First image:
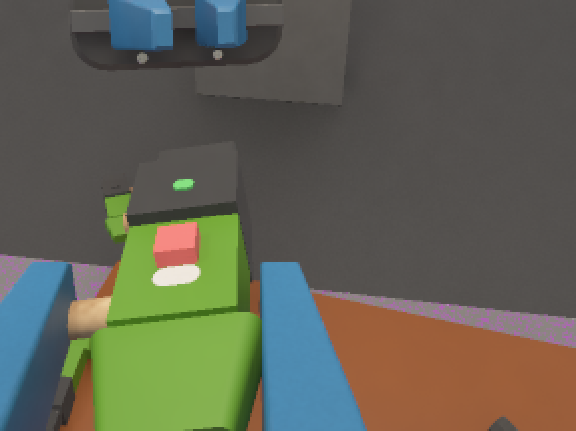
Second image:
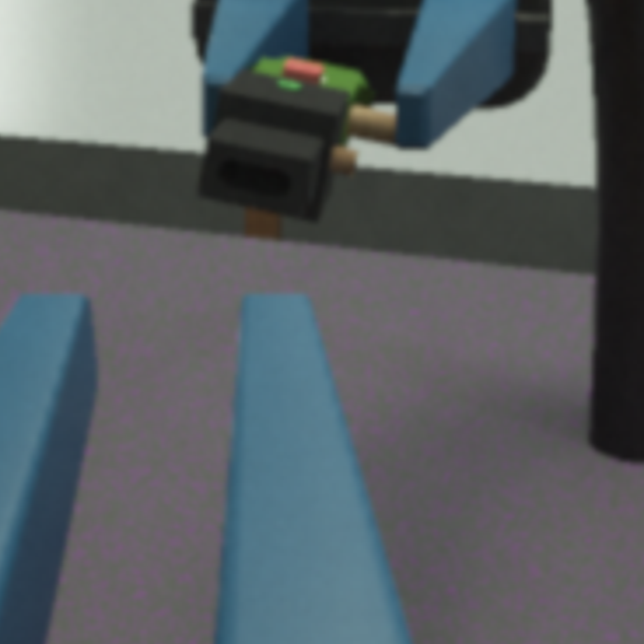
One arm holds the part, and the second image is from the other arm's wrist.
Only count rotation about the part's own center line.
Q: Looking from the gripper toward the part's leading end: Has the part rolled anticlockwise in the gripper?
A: Yes
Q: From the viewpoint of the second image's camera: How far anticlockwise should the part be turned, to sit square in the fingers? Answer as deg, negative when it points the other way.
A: 9
